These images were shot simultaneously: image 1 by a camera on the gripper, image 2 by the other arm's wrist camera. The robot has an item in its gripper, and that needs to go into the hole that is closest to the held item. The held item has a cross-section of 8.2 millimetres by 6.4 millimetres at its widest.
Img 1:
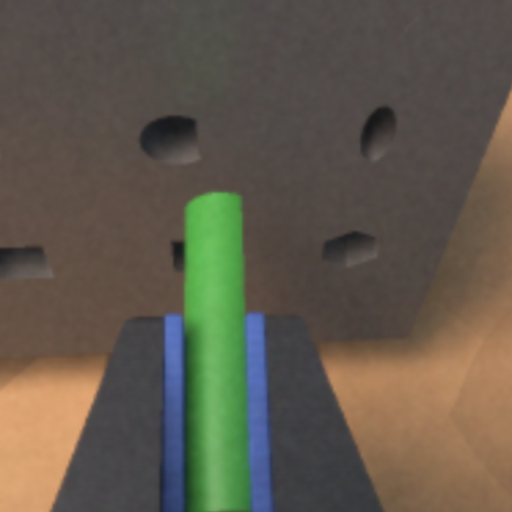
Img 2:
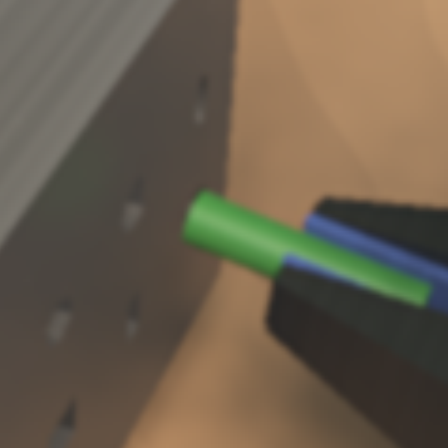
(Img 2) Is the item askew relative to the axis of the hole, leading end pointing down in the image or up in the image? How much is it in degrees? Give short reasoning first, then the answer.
Leading end at [195, 216]
10 mm back along its center line: [257, 242]
If it were straight, that would be at [259, 238]
The difference has a component of 4.4 px down in the image
At about 7.01 px/mm, that's 4.4 / 7.01 = 0.6 mm
Its rear end leans asin(0.6 / 10) = 3° that way, so its leading end points up in the image
=> Up, 3 degrees
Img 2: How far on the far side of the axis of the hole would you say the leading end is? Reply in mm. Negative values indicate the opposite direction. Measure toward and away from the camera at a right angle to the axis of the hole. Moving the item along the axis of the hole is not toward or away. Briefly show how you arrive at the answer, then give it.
Img 2: leading end at [195, 216], hole at [135, 202]
Img 1: leading end at [220, 212], hole at [176, 141]
Let g be the gap along the axis, d the offset away from img 2's camera, and s the offset downward in img 2
s ≈ -0.9 mm
In img 2 it looks 8.9 mm out along the axis: 0.96 g + 0.28 d = 8.9
In img 1 it looks 4.9 mm across the axis (right is positive): 0.69 d - 0.73 s = 4.9
Solving: g = 7.5 mm, d = 6.1 mm
=> +6.1
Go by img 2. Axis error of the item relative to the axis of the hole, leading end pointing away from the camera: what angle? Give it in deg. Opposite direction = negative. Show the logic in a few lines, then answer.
If it were straight, the item would be seen about 76° from end-on
It's seen about 77° from end-on
Its rear end leans 77 - 76 = 1° away from the camera, so its leading end points toward the camera
=> -1
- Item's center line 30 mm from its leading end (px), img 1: [225, 464]
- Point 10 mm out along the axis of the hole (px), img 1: [178, 211]
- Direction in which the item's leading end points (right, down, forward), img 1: [-0.04, -0.90, 0.42]
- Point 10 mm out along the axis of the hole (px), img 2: [199, 224]
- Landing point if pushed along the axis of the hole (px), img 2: [149, 200]
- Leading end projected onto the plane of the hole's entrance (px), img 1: [217, 162]
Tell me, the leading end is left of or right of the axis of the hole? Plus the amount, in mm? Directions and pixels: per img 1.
Right, 4.8 mm
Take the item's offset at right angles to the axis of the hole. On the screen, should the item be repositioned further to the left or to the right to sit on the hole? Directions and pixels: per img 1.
It should be repositioned further to the left.
